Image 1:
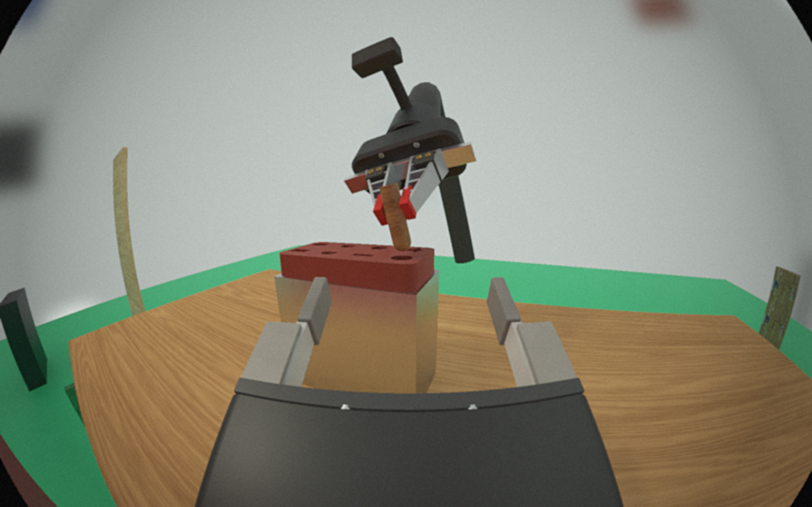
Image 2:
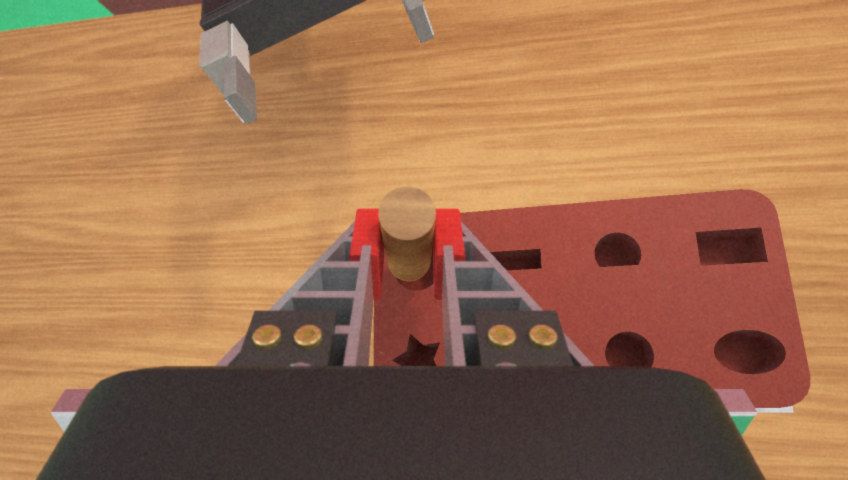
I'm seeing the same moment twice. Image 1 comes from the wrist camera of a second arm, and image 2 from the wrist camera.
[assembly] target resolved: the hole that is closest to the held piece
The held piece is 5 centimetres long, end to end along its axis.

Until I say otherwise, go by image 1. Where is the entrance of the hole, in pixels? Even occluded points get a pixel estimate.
x=401, y=257

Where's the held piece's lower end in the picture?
x=404, y=250

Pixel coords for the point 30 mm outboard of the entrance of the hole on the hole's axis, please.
x=401, y=218

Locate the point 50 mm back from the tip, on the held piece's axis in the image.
x=388, y=186

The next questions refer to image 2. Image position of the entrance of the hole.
x=417, y=266

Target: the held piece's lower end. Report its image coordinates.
x=409, y=265

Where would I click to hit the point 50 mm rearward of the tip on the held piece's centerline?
x=407, y=213

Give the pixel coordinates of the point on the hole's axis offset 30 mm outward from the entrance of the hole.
x=395, y=244

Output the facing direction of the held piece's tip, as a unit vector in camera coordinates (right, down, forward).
[0.00, 0.29, 0.96]

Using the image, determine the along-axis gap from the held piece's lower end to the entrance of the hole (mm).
5.3 mm

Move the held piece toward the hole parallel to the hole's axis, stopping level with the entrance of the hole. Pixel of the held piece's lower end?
x=412, y=268

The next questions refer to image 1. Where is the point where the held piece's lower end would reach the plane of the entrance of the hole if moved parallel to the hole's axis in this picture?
x=404, y=257

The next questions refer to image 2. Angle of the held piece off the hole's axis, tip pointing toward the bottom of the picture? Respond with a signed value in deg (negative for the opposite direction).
+2

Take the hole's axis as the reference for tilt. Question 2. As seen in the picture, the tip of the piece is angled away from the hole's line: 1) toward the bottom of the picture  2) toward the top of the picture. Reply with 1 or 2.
1

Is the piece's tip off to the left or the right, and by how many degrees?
The left, 13°

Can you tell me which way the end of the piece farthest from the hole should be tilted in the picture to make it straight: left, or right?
Left

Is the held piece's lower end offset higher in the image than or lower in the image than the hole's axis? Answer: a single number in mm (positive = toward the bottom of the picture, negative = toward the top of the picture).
+0.7

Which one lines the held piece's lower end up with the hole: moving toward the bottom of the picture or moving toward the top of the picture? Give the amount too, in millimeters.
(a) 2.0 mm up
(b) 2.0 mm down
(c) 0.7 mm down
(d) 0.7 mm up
d
